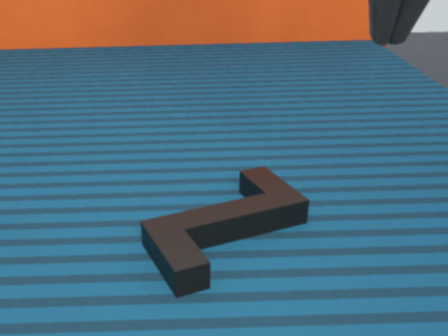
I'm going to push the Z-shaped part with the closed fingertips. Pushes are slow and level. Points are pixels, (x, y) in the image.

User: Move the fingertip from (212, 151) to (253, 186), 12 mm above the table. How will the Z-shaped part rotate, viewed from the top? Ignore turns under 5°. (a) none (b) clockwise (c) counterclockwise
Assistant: b
